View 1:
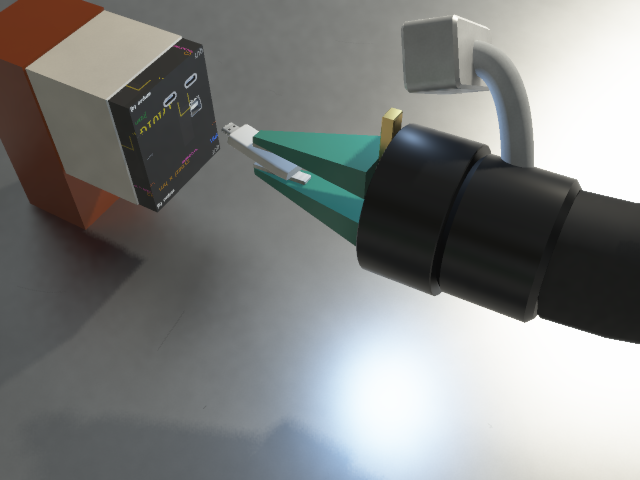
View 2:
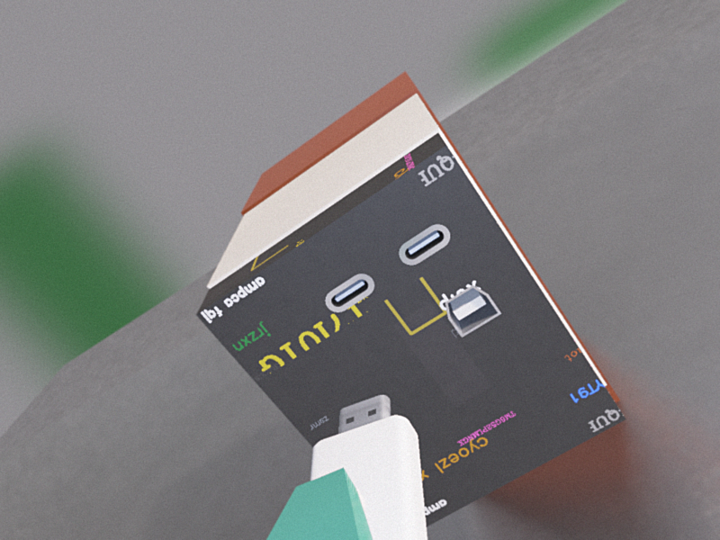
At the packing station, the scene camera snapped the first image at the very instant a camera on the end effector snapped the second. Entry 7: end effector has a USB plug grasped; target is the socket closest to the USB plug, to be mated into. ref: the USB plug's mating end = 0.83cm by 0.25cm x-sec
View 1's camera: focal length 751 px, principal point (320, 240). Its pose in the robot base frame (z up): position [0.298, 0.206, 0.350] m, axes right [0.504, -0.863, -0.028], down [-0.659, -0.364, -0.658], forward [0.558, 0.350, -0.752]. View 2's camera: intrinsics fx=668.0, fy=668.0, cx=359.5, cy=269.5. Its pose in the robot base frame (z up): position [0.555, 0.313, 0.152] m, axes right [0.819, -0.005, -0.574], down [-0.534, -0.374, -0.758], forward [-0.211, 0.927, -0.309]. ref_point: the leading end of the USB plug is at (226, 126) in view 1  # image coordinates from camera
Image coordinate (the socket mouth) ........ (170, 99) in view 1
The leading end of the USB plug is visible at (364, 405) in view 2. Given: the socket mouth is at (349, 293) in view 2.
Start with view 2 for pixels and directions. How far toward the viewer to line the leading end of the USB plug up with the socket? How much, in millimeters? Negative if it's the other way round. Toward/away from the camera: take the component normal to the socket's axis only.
3
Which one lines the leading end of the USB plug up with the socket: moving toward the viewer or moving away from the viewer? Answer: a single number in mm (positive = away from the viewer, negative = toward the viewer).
-3
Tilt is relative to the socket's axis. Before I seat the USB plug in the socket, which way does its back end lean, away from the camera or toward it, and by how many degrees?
Away from the camera, by 11 degrees.
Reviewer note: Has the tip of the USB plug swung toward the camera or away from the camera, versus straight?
The tip has swung 11° toward the camera.
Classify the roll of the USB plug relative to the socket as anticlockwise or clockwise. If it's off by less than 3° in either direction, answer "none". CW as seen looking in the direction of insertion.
clockwise
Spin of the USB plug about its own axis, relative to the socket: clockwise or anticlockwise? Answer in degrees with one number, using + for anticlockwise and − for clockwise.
-9
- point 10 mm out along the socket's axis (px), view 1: (185, 105)
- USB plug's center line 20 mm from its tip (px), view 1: (257, 146)
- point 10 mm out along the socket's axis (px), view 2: (349, 315)
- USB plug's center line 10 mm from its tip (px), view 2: (364, 456)
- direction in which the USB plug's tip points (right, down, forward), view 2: [0.00, -0.55, 0.84]
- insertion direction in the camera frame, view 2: [0.00, -0.37, 0.93]
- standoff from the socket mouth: 35 mm
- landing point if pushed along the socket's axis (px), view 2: (362, 308)
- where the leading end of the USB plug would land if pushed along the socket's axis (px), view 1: (171, 105)
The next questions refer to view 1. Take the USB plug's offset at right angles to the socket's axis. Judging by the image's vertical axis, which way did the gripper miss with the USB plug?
Down
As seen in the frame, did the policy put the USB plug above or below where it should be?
Below
